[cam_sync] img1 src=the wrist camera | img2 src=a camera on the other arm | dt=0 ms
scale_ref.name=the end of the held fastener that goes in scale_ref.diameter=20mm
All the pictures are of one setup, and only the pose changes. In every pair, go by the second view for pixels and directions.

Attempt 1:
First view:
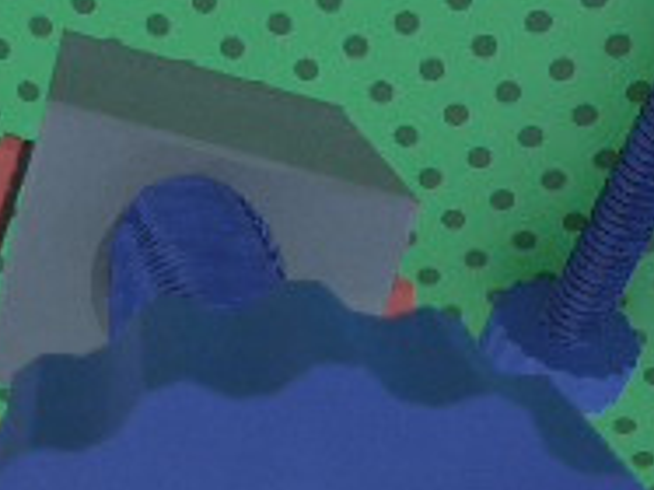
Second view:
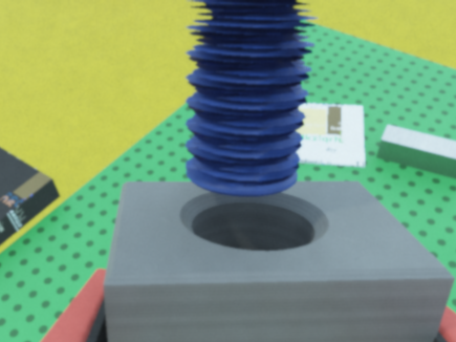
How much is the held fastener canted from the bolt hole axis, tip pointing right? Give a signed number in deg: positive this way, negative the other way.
0
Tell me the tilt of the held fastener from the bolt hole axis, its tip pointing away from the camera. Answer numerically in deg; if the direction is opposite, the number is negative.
0
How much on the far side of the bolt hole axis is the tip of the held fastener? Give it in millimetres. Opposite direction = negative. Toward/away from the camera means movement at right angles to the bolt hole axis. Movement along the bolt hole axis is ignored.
4.8
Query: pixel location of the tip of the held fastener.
[241, 177]
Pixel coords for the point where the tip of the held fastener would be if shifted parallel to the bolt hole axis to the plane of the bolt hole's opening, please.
[239, 203]
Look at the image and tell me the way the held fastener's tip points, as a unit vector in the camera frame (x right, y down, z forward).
[-0.03, 0.88, 0.48]

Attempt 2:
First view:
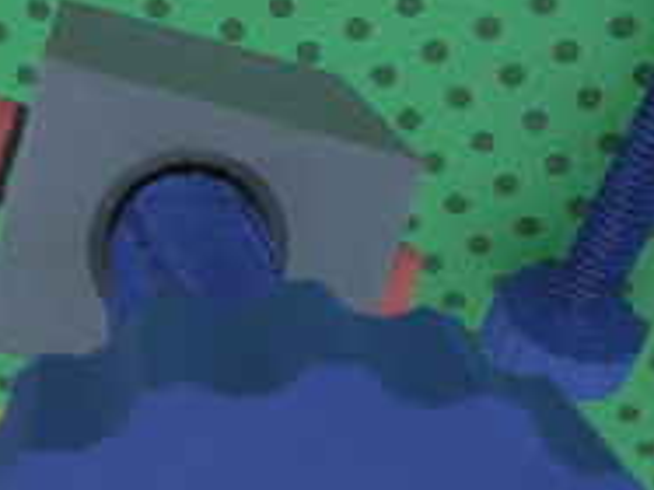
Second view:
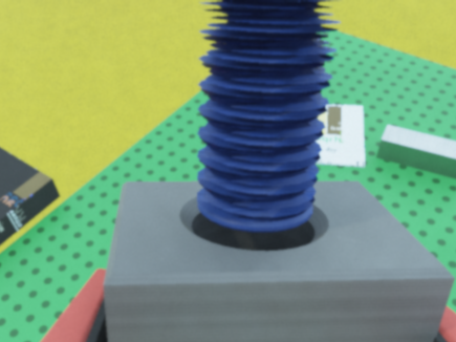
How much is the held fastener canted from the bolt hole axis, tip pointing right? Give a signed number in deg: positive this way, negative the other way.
0
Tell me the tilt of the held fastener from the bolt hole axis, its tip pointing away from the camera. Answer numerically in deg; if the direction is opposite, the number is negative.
0
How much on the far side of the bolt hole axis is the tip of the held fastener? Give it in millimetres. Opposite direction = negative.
0.0
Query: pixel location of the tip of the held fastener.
[254, 208]
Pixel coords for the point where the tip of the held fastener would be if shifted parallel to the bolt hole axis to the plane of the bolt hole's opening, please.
[253, 215]
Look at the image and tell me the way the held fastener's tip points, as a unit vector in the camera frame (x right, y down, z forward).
[-0.03, 0.88, 0.48]

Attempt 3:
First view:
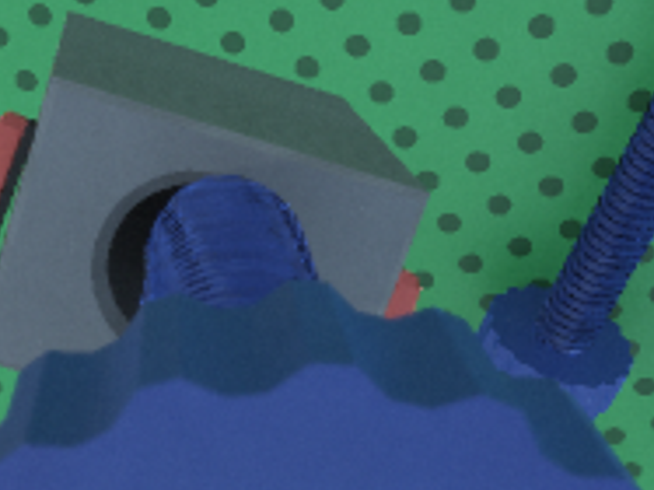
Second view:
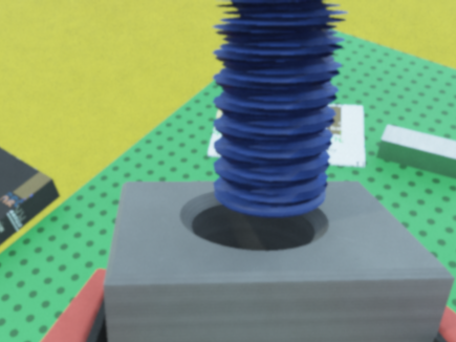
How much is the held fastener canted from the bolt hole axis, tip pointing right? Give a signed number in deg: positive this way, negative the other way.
2
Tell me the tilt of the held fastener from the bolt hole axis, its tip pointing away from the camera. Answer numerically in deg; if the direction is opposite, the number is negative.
1
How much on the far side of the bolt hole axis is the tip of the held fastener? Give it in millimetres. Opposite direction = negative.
4.4
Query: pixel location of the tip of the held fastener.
[268, 195]
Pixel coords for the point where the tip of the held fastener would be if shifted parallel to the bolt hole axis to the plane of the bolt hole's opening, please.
[267, 206]
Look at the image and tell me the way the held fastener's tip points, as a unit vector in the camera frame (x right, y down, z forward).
[0.01, 0.87, 0.49]
